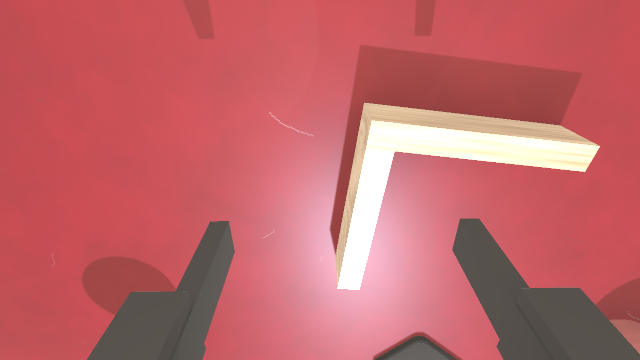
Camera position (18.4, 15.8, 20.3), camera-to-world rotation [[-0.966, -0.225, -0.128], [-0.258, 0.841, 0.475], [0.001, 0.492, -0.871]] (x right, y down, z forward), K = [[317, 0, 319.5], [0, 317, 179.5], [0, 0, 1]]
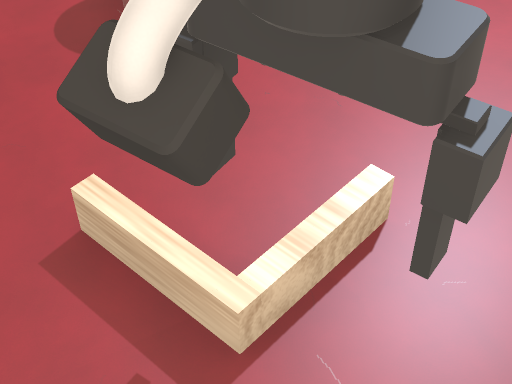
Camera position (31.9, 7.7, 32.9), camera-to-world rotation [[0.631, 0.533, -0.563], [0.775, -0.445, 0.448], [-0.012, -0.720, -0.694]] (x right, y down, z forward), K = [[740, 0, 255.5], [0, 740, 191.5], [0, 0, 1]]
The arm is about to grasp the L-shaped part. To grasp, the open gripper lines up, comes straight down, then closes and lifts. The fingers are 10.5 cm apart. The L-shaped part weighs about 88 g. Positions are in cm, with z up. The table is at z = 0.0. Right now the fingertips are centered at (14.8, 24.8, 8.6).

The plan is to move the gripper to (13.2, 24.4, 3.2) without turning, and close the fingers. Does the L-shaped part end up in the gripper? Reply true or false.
true

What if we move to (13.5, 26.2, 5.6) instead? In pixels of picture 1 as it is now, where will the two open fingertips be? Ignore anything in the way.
(264, 225) and (445, 223)

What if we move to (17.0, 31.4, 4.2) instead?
(204, 261) and (357, 259)

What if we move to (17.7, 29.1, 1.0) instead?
(210, 206) and (353, 205)

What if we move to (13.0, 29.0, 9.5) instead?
(253, 316) and (456, 314)
